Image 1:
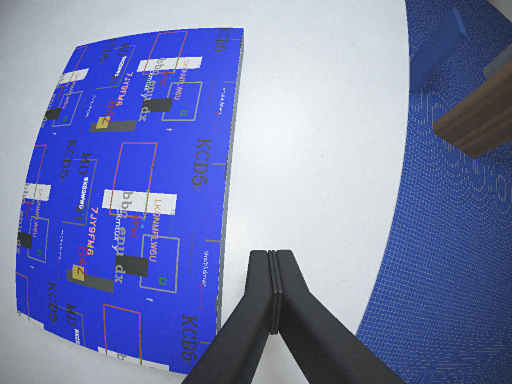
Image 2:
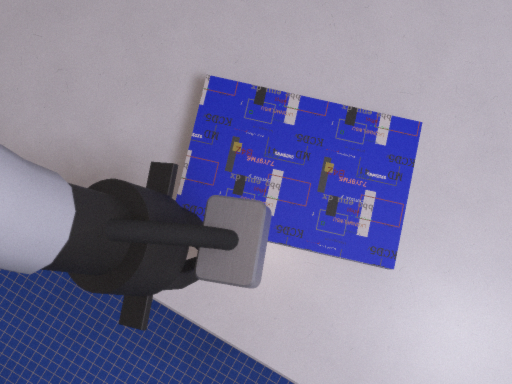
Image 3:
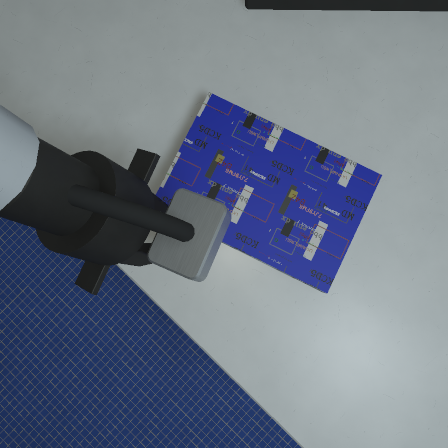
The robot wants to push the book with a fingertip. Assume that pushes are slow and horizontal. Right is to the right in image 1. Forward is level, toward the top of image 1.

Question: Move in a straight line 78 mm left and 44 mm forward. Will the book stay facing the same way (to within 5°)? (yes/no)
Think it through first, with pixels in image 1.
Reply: The push goes from [270, 271] to [122, 180].
In image 1, it goes mostly left.
The center of mass is at [112, 172]. Projected to the push's height, it's at [108, 169].
The push's line passes through the center of mass.
Pushing left, through the center of mass, slides it with almost no turn.
Answer: yes
